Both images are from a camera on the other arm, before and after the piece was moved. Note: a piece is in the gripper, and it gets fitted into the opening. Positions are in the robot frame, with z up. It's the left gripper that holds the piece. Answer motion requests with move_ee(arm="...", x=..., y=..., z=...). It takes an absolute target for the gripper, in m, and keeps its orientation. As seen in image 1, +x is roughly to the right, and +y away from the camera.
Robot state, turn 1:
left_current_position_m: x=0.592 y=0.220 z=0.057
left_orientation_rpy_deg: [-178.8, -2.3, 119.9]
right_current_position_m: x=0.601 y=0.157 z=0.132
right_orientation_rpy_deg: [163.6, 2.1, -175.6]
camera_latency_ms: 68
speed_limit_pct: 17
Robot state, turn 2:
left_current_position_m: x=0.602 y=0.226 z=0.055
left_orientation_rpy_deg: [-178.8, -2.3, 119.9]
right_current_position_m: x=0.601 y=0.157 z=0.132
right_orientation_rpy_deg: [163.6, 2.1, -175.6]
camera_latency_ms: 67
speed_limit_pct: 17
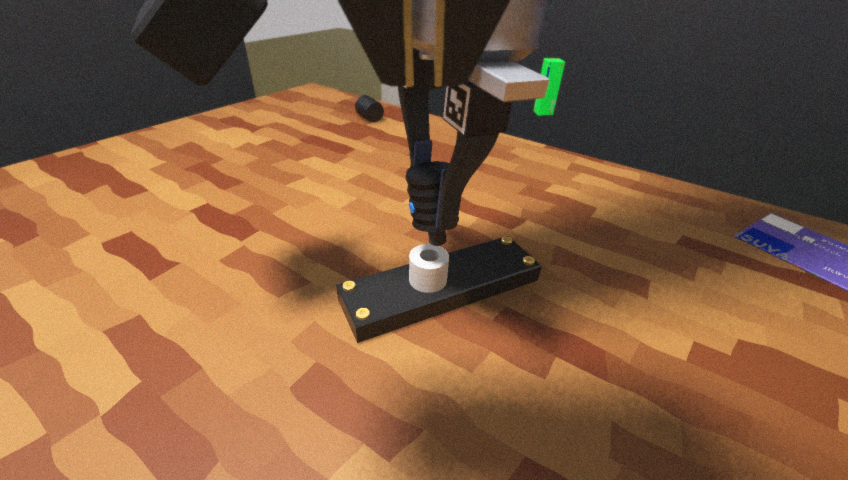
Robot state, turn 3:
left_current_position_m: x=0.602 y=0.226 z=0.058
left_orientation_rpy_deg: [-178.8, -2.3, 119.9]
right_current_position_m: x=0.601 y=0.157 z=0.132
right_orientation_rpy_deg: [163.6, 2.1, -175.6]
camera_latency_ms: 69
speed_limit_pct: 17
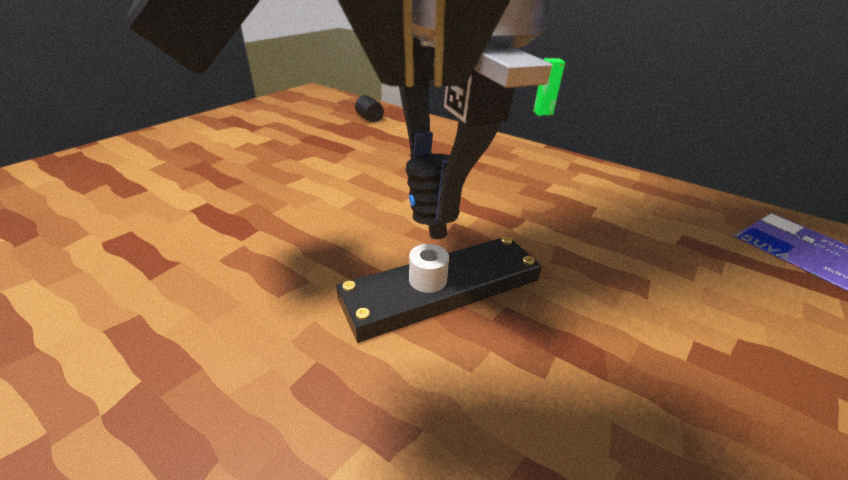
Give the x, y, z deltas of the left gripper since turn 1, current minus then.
x=0.010 y=0.006 z=0.001

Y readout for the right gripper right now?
0.157

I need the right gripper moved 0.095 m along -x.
move_ee(arm="right", x=0.506, y=0.157, z=0.132)
